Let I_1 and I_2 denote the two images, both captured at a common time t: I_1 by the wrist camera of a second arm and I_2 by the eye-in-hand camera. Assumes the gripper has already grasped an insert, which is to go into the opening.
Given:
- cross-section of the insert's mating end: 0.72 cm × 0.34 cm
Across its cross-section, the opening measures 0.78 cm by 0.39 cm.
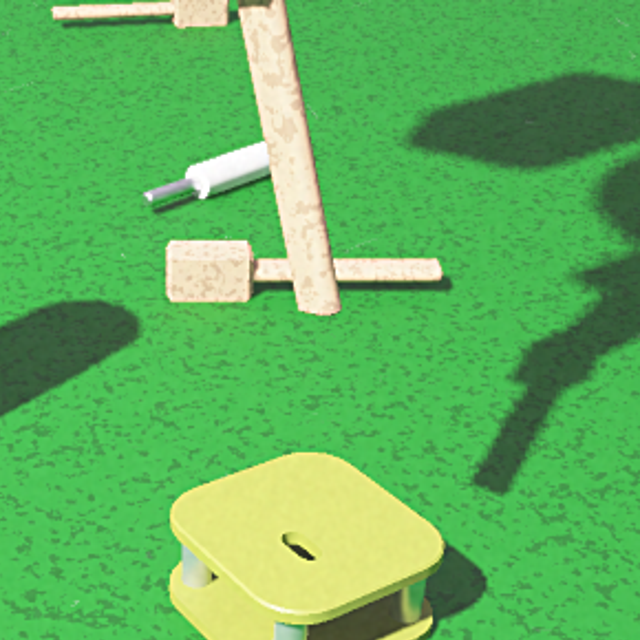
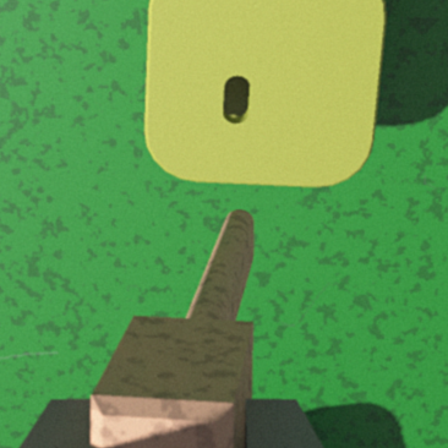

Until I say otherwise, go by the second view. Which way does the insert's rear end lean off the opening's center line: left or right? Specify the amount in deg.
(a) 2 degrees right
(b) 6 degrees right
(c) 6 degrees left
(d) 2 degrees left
c
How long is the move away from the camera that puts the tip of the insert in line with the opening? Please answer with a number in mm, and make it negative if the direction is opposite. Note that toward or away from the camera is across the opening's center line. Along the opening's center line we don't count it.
0.1
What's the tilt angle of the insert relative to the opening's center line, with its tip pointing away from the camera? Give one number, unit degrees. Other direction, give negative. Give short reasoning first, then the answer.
If it were straight, the insert would be seen about 31° from end-on
It's seen about 16° from end-on
Its rear end leans 31 - 16 = 15° towards the camera, so its tip points away from the camera
So: 15
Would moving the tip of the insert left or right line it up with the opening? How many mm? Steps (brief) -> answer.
Tip at [239, 238], opening at [236, 99]
Gap along the axis ≈ 39.5 mm
Pushed straight in, it lands at [235, 99]
Its miss has a component of 1.2 px left
Scale that way ≈ 6.82 px/mm
Offset = 1.2 / 6.82 = 0.2 mm
So: 0.2 mm right
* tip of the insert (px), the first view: [320, 311]
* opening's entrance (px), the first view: [301, 545]
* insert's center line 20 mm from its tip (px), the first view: [292, 164]
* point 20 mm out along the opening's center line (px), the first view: [311, 434]
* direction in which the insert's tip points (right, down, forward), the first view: [0.24, 0.86, 0.44]
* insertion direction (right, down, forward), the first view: [0.00, 0.81, 0.59]
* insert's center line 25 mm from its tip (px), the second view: [216, 306]
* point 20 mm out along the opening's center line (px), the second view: [238, 162]
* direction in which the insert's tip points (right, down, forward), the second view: [0.11, -0.07, 0.99]
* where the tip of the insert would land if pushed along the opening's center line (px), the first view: [300, 545]
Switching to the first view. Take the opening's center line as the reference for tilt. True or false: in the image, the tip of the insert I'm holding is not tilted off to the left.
True
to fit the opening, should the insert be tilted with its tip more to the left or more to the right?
left
